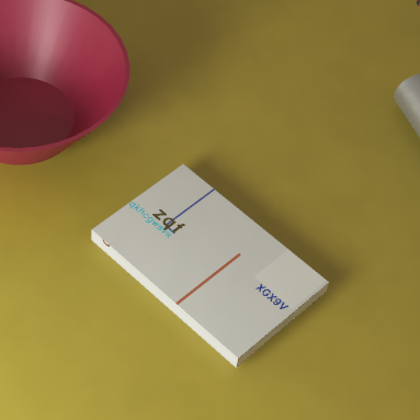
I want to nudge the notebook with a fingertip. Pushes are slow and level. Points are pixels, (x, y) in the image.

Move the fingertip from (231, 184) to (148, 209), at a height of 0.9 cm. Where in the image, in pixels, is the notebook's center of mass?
(208, 260)

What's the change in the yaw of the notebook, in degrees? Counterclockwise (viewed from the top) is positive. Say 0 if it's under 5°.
31
